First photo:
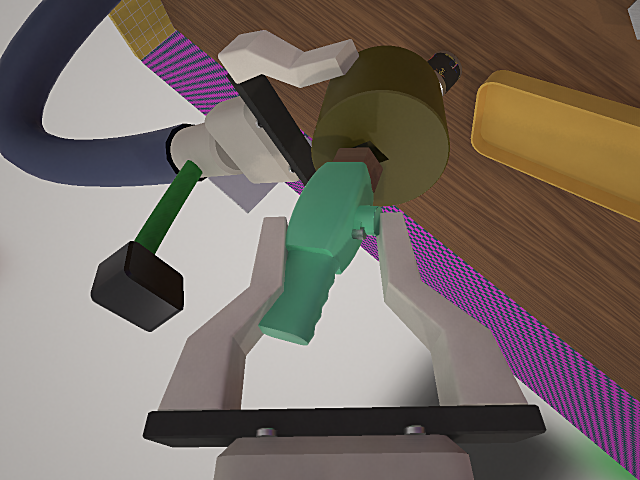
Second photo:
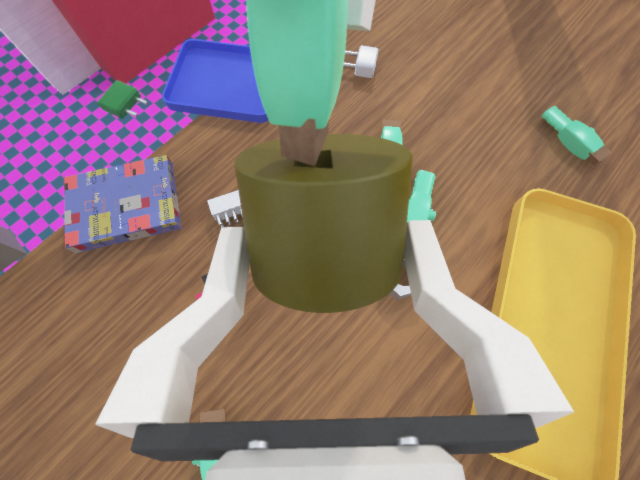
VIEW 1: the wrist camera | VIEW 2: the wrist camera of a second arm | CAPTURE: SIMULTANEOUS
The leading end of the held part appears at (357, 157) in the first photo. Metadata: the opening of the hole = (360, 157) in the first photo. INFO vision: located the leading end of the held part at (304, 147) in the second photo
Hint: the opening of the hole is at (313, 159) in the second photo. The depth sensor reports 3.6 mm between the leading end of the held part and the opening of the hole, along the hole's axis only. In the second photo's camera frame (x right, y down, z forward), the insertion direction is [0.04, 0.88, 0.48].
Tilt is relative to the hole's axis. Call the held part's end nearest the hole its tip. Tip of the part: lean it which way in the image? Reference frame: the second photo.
Right
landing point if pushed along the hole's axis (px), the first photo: (358, 152)
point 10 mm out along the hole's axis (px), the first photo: (358, 171)
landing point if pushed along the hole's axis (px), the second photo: (305, 159)
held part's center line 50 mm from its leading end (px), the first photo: (314, 258)
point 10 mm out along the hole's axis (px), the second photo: (311, 125)
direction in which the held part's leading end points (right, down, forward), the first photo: [0.35, -0.80, 0.49]
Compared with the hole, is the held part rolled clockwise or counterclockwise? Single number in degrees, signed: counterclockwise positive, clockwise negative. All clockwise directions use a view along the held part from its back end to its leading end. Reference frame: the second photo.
-12
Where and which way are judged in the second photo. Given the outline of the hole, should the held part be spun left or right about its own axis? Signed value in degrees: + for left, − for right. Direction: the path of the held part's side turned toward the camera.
-12
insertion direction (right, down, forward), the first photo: [0.15, -0.74, 0.66]
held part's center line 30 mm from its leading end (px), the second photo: (301, 37)
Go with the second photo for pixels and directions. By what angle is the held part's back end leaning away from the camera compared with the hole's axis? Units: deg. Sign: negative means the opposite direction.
-15
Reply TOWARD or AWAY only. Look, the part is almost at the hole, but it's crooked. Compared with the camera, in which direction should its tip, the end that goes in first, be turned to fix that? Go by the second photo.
TOWARD
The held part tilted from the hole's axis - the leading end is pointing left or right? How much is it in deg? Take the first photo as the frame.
right, 12°
